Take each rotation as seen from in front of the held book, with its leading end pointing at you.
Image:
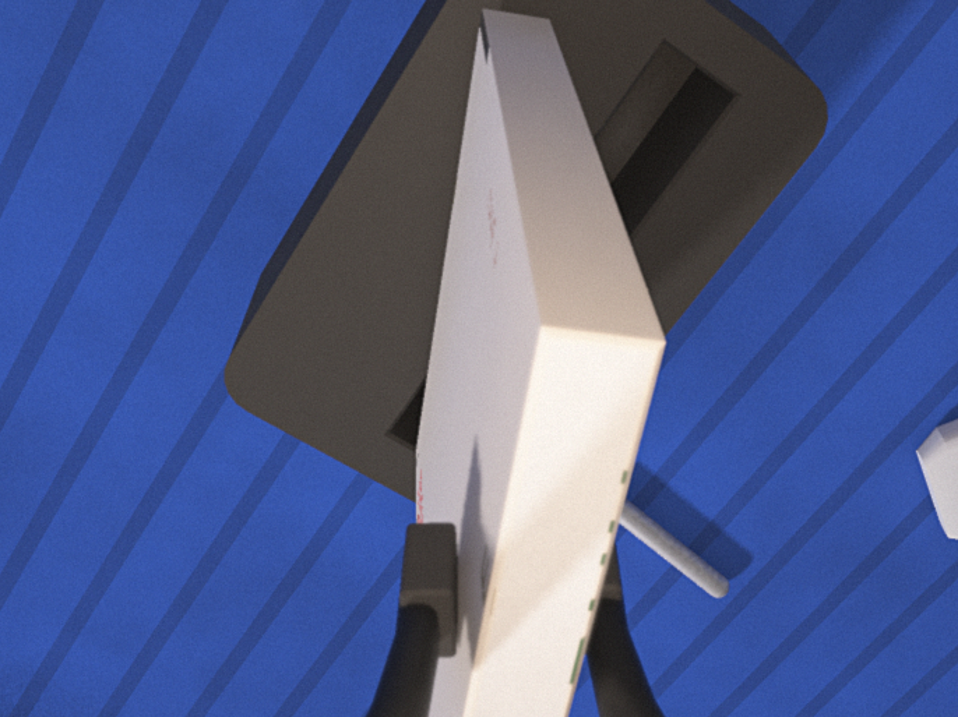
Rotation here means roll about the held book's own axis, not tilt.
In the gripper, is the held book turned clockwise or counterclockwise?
Counterclockwise
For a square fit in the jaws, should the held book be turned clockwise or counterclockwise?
Clockwise
